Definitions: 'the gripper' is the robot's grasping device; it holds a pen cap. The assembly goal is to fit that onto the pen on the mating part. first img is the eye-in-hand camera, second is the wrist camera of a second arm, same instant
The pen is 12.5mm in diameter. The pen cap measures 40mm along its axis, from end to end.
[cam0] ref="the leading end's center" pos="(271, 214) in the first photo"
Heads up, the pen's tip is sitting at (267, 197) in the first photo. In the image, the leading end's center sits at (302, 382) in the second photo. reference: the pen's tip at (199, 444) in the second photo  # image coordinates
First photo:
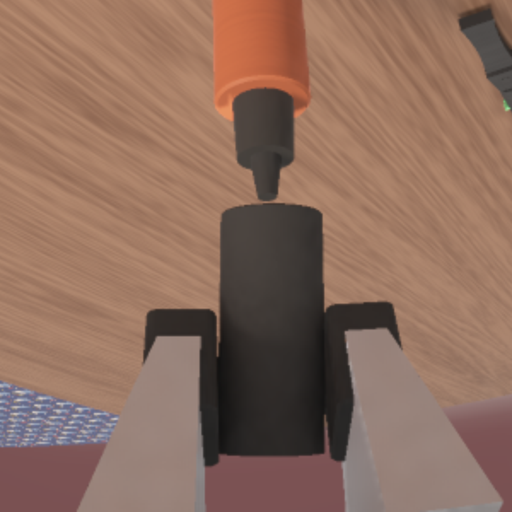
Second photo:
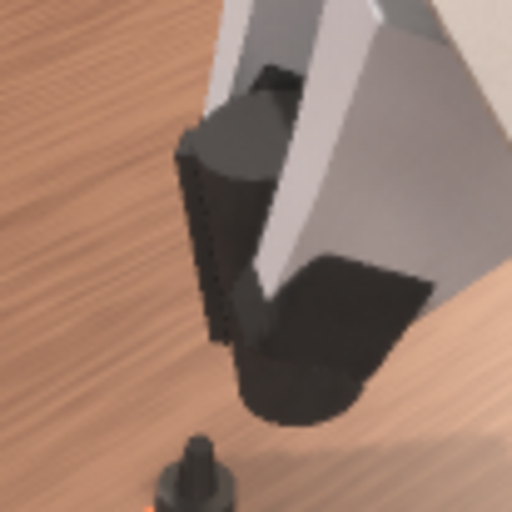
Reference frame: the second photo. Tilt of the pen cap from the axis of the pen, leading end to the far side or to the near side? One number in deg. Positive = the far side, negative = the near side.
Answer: 1
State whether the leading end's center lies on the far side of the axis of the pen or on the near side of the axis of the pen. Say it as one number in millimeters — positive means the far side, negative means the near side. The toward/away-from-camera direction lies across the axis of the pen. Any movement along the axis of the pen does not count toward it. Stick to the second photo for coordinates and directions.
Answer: 4.1
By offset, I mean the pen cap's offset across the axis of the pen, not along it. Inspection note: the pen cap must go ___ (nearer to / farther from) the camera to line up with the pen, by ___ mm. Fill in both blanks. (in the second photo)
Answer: Nearer to, 4.1 mm
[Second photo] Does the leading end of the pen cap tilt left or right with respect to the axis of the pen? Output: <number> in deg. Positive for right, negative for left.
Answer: 11
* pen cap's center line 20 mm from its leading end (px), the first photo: (271, 331)
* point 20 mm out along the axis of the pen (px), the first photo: (272, 297)
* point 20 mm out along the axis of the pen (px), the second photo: (207, 334)
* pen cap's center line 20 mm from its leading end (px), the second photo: (285, 267)
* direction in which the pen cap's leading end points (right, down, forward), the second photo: [0.16, 0.69, 0.70]
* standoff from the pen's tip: 9.4 mm
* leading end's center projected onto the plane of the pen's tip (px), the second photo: (296, 432)
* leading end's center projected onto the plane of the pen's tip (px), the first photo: (269, 164)
